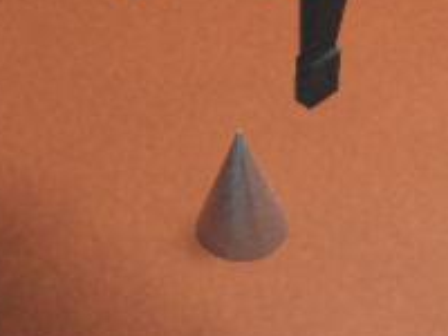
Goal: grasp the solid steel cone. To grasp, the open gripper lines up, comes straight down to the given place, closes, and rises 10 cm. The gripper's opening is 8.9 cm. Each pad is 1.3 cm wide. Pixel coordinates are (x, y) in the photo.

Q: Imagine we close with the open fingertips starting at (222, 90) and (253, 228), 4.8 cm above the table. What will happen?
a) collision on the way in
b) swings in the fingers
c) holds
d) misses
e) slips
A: c
